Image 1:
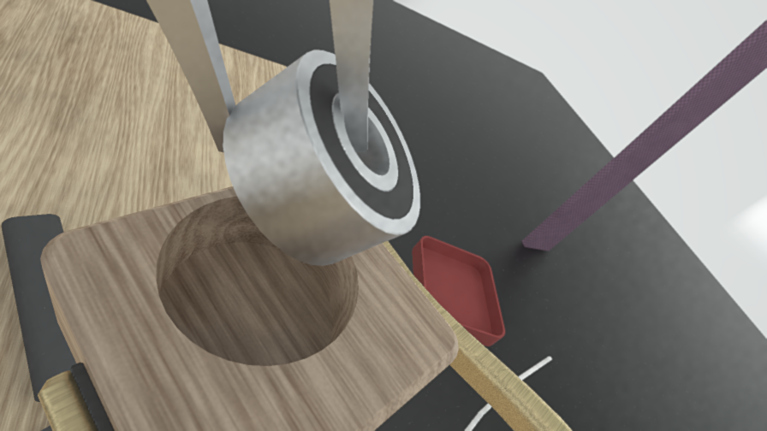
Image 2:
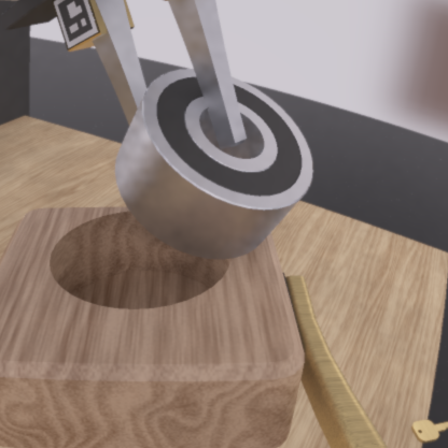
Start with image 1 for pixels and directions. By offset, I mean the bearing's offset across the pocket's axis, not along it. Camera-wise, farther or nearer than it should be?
Farther

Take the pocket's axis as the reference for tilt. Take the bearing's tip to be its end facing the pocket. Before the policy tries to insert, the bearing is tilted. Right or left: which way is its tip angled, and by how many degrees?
Left, 32 degrees

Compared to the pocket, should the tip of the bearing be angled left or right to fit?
Right.

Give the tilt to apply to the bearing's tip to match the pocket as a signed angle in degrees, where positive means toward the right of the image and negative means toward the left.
+32°
